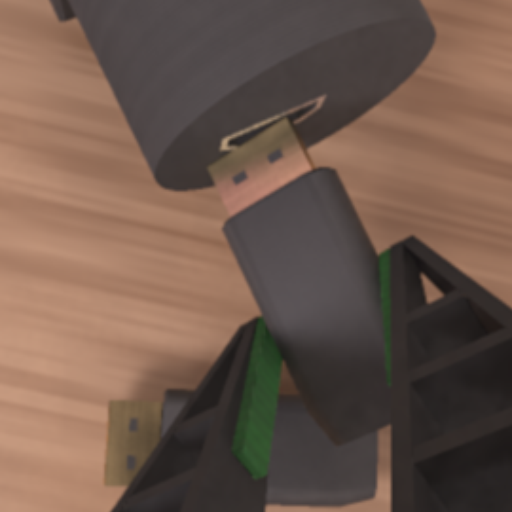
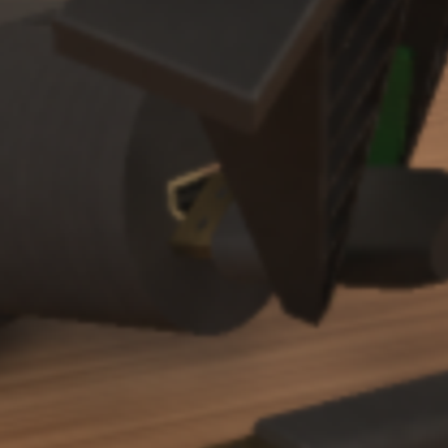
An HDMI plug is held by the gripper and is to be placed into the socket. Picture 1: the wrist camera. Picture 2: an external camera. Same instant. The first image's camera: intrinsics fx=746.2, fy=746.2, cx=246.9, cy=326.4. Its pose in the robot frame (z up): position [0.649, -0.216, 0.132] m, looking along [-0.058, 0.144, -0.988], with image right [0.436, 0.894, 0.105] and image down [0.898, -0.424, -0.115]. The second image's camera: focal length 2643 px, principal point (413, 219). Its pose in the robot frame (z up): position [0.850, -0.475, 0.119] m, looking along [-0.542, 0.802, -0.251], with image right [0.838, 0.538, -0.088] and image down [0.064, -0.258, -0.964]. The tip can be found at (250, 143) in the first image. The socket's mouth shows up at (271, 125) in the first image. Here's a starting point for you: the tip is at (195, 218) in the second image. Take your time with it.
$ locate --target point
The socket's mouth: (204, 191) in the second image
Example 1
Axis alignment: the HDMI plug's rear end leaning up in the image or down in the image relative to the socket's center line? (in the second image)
up
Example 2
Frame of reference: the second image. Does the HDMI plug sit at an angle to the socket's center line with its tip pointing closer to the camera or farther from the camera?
farther
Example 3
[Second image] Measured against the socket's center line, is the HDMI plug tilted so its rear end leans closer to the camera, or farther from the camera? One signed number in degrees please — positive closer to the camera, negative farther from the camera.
2
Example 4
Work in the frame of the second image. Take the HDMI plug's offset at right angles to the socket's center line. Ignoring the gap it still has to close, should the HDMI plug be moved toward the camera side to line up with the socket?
No
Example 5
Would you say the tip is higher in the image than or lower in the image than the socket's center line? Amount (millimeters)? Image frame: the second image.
3.9 mm lower
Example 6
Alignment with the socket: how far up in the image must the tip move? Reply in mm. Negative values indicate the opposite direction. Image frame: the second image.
3.9
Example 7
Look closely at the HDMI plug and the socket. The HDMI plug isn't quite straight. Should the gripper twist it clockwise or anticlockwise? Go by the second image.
clockwise
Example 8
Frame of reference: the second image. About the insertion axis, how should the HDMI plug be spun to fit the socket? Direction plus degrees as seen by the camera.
CW 31°
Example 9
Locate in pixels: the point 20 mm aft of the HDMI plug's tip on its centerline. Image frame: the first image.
(308, 264)
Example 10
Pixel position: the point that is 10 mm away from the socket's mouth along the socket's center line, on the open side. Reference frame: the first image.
(302, 187)
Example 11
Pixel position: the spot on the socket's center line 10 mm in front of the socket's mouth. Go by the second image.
(260, 195)
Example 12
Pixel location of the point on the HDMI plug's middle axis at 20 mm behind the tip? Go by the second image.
(307, 223)
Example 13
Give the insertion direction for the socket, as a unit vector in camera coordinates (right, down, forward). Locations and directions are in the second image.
[-0.84, -0.06, 0.54]
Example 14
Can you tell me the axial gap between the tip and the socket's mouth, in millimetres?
0.2
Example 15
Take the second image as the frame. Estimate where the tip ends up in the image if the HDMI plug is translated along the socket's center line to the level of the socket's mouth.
(194, 218)
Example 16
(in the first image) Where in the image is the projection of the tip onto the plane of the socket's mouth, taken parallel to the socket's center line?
(250, 142)
